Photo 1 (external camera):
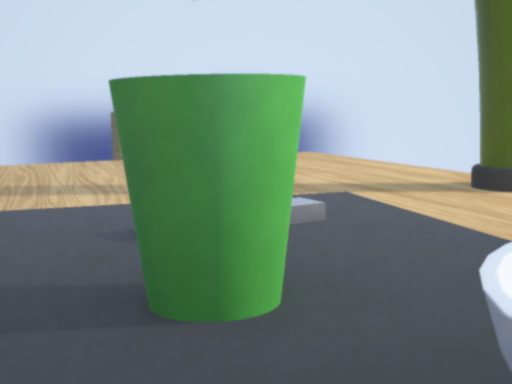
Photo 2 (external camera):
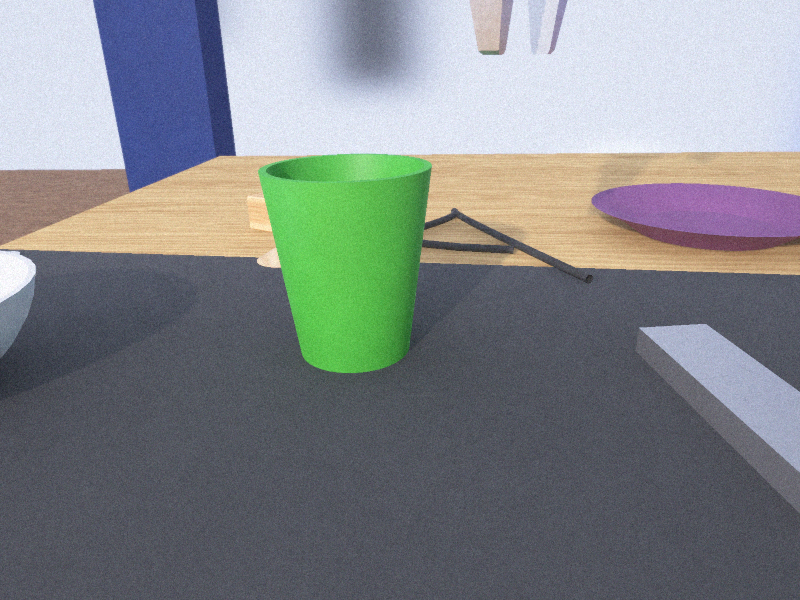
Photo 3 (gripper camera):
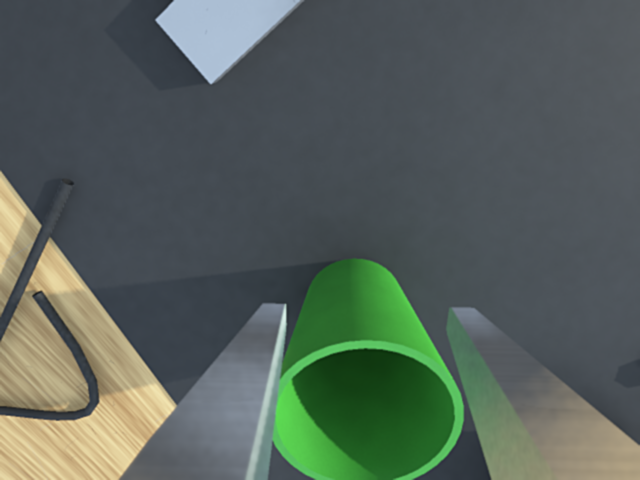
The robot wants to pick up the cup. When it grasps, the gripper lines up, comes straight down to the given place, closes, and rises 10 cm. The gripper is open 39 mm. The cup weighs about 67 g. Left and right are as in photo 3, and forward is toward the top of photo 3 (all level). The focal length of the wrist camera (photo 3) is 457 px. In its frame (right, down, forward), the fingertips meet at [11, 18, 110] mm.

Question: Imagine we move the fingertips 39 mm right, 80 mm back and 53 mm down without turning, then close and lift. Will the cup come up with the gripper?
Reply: Yes.

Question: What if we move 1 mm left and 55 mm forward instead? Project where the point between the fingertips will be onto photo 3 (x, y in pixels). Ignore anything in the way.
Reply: [375, 73]

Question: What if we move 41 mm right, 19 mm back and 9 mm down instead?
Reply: [509, 358]
